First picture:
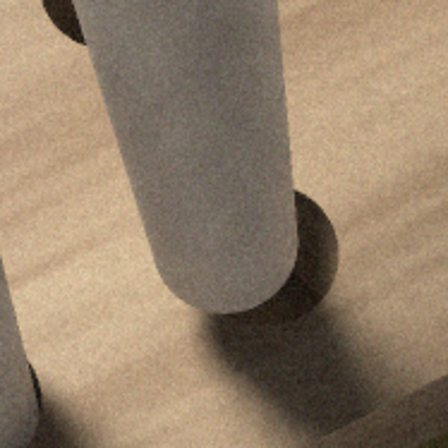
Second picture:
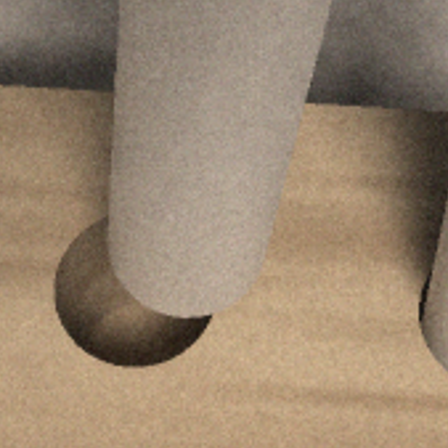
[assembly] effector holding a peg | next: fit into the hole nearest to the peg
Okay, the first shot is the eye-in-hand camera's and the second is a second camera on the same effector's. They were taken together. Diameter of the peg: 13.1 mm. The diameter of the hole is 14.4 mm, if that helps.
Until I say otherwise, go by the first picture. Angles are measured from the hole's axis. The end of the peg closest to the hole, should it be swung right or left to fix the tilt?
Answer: It should be swung left.

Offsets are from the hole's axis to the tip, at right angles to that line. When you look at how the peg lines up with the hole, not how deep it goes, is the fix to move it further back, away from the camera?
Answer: Yes

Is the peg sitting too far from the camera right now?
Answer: No

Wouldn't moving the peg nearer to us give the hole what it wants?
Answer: No

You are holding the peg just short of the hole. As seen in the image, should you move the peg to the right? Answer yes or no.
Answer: Yes
